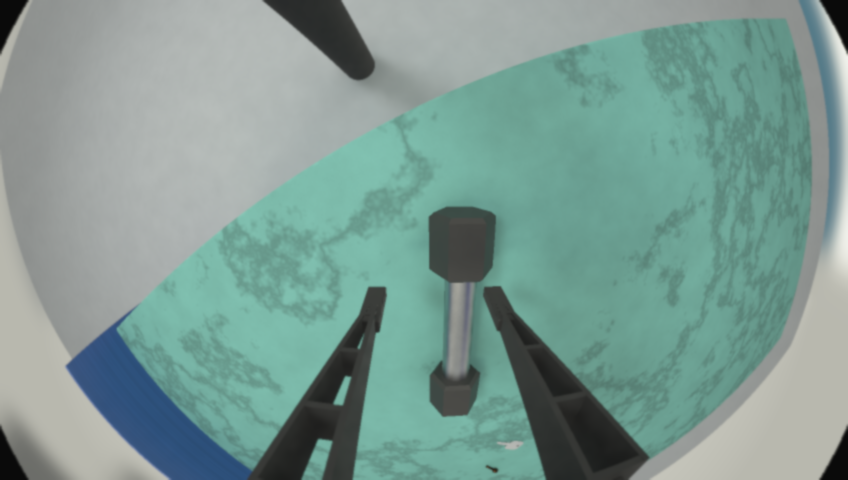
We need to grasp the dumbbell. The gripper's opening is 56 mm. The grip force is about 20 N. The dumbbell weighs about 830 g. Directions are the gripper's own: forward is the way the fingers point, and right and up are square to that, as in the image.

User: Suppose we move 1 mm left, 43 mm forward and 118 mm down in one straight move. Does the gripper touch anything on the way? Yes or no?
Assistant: Yes

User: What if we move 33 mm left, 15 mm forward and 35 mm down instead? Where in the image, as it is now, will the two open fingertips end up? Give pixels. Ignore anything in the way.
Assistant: (344, 323) and (425, 325)
